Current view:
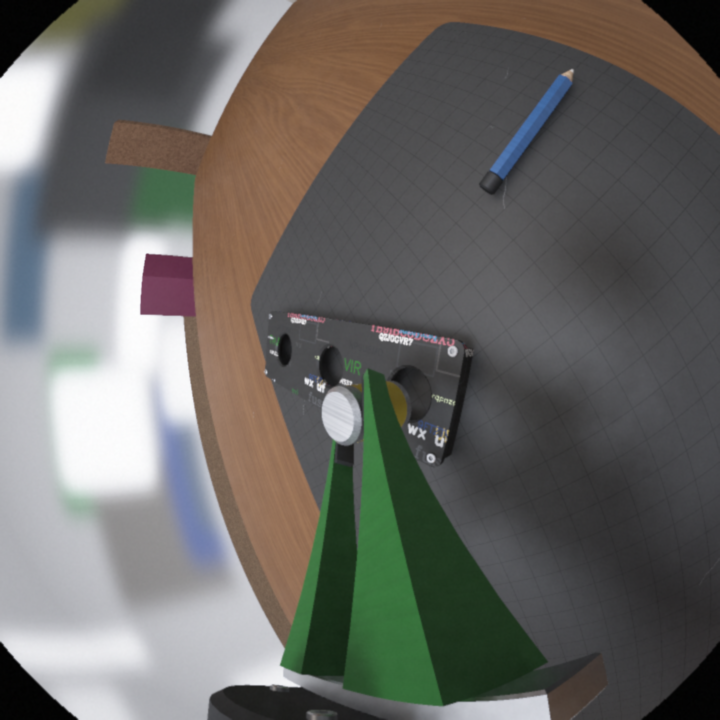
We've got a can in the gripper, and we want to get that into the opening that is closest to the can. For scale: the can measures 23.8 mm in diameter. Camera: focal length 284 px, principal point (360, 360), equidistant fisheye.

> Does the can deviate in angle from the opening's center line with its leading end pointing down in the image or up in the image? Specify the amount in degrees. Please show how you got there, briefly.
Leading end at (393, 405)
30 mm back along its center line: (345, 415)
If it were straight, that would be at (345, 415)
The difference has a component of 0.0 px up in the image
At about 2.49 px/mm, that's 0.0 / 2.49 = 0.0 mm
Its back end leans asin(0.0 / 30) = 0° that way
Answer: 0 degrees

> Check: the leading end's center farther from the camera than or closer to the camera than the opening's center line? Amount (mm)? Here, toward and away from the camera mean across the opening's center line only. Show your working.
Leading end at (393, 405), opening at (406, 394)
Gap along the axis ≈ 20.2 mm
Pushed straight in, it lands at (418, 399)
Its miss has a component of 10.0 px closer to the camera
Scale that way ≈ 1.49 px/mm
Offset = 10.0 / 1.49 = 6.7 mm
Answer: Closer, 6.7 mm
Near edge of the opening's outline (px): (428, 389)
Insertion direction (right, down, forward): [0.73, -0.02, 0.69]
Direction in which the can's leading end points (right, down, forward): [0.73, -0.02, 0.69]
